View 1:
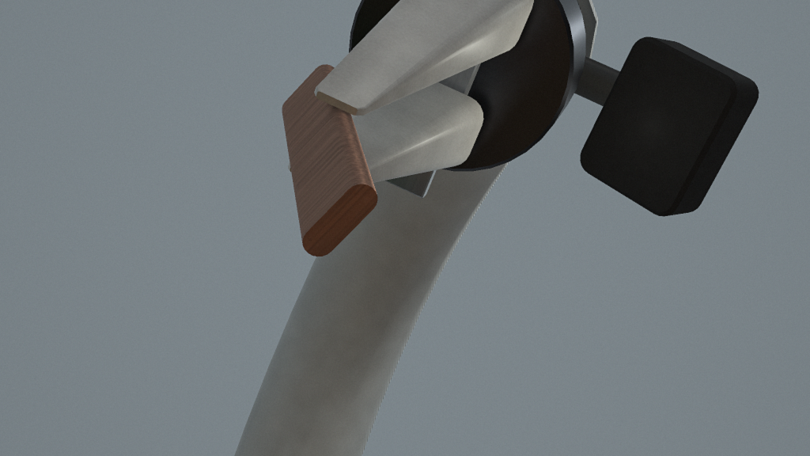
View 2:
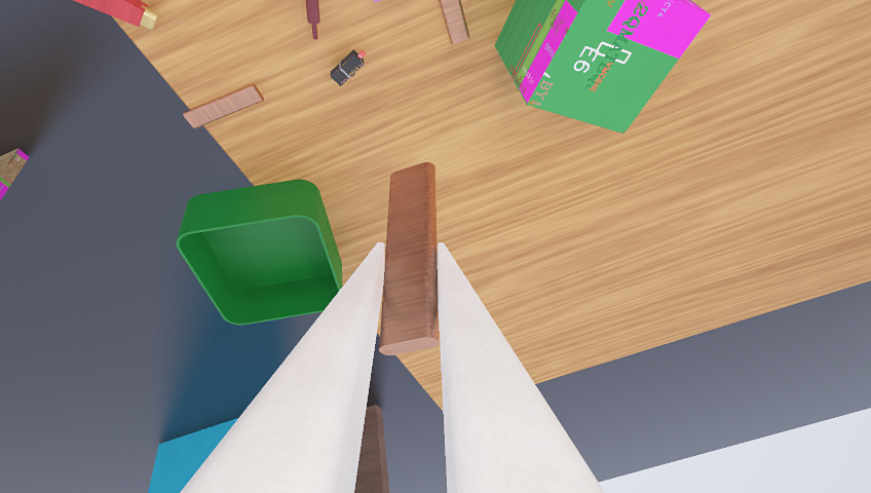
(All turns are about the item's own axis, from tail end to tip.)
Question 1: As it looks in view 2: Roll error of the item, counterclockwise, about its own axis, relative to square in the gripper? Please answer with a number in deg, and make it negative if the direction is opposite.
23.4
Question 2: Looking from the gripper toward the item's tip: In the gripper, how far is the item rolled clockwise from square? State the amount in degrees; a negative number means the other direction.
-23.4
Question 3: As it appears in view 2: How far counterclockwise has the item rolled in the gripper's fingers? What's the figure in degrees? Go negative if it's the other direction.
23.4
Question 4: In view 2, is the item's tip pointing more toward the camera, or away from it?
Away
